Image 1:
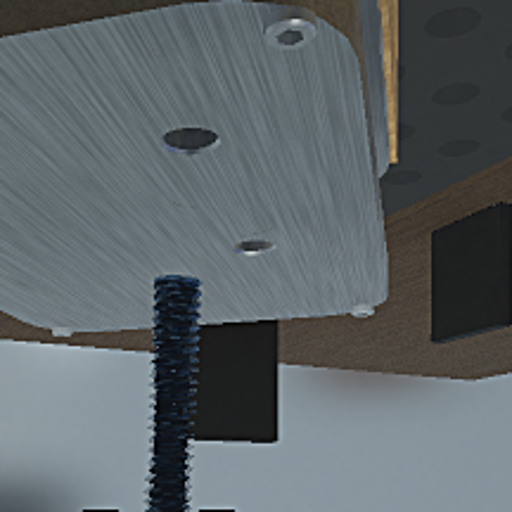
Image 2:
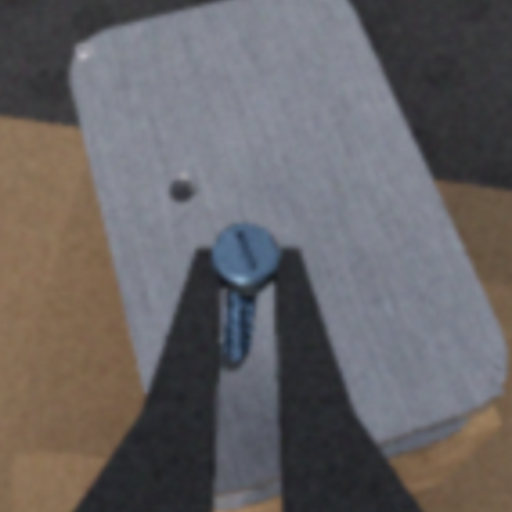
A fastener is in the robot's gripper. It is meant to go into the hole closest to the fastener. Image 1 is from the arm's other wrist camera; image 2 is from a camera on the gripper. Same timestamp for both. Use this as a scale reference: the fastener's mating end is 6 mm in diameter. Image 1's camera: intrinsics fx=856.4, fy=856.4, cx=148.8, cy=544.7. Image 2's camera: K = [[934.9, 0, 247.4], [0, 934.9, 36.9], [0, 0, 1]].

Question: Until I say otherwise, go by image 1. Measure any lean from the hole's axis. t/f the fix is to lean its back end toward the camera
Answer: true

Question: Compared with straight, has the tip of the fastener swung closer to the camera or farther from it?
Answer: closer

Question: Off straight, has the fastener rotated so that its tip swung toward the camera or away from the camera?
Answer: Toward the camera

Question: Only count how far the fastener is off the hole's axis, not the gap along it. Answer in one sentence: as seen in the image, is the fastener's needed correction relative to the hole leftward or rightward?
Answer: Its needed correction is rightward.

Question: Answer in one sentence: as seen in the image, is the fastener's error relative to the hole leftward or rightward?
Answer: Its error is leftward.

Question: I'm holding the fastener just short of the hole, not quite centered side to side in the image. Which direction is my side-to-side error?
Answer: Leftward.

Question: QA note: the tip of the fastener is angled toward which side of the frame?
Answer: Right

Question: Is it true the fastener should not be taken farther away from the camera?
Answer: No

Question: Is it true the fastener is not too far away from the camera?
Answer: Yes
